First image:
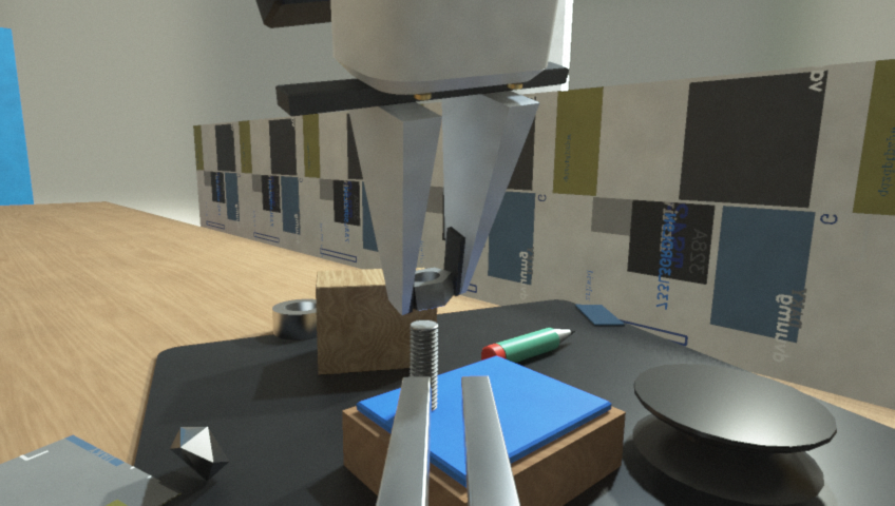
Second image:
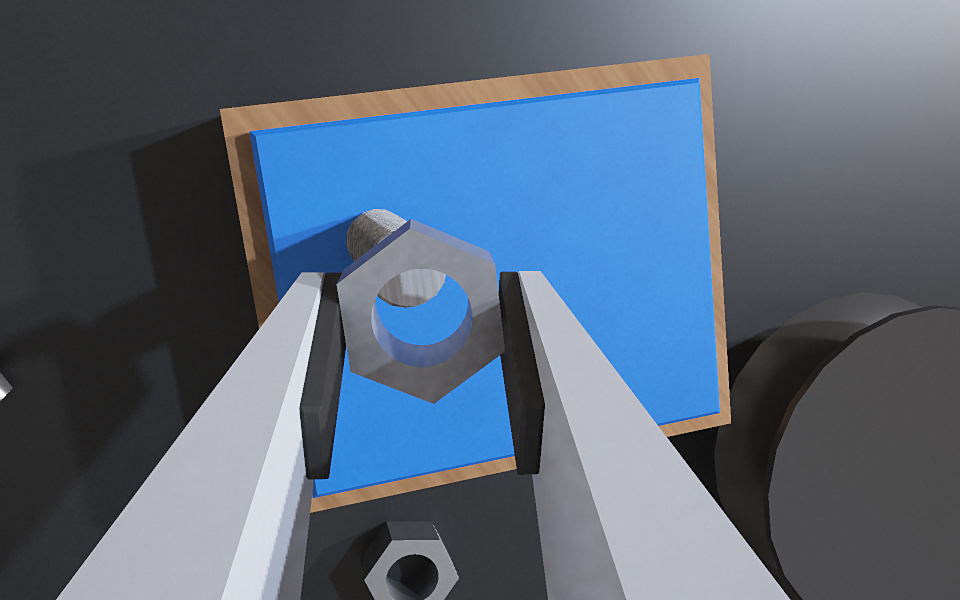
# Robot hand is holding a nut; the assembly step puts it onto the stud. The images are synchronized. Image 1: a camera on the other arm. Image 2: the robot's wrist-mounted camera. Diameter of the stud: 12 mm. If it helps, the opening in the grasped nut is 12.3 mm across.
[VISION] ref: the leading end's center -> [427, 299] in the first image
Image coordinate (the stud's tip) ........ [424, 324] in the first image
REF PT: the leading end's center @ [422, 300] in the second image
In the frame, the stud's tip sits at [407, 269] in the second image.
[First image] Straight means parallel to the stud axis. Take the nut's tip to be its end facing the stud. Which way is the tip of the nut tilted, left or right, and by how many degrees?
Right, 7 degrees
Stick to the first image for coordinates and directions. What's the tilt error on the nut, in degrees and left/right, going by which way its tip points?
7° right
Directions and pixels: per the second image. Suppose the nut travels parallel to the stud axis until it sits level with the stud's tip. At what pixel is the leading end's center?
[409, 286]
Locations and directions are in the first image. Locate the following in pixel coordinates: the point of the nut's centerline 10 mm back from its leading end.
[424, 277]
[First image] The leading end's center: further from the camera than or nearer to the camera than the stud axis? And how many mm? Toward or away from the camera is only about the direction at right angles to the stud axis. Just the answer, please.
2 mm nearer
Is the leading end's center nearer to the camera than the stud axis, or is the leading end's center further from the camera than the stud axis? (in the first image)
nearer
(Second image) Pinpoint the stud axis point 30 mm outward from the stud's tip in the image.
[448, 308]
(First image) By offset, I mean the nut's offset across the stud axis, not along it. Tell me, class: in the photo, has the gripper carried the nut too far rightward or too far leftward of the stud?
It has carried it too far rightward.
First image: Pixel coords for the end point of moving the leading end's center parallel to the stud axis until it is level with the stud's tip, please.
[427, 326]
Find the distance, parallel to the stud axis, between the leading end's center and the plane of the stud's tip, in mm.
11 mm
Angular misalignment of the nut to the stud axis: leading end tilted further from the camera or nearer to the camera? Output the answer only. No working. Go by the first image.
further
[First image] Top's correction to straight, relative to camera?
7° away from the camera.
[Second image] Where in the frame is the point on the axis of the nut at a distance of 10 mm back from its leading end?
[422, 318]
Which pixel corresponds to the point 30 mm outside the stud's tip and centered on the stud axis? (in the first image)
[424, 253]
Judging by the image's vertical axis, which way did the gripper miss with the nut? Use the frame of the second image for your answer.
Down
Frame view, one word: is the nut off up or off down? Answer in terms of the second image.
down
